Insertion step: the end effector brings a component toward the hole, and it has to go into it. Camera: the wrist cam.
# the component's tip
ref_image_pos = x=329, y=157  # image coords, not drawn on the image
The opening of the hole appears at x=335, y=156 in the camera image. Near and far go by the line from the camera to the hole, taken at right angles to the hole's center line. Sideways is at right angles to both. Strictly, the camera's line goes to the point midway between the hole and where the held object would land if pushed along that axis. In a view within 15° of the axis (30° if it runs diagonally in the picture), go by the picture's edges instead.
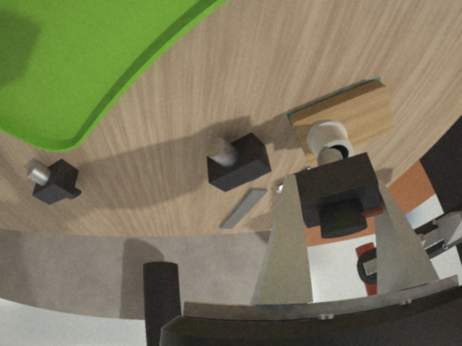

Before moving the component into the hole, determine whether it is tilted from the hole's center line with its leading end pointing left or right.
right
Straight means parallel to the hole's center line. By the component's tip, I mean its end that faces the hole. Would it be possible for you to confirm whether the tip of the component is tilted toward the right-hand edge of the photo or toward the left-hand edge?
It is tilted toward the right-hand edge.
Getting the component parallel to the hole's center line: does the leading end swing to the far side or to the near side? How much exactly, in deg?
0.7° to the far side
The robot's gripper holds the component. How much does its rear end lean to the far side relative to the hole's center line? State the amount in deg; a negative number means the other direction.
0.7
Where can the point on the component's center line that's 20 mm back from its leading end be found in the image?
x=335, y=185
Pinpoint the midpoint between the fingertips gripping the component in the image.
x=335, y=179
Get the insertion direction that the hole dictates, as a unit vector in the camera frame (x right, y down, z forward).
[0.04, -0.66, 0.75]
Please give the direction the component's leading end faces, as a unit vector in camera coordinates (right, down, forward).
[0.13, -0.71, 0.69]
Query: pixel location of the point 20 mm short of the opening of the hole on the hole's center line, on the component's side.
x=347, y=181
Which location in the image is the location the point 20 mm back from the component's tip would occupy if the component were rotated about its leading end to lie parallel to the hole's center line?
x=340, y=183
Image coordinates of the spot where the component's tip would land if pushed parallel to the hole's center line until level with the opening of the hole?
x=328, y=155
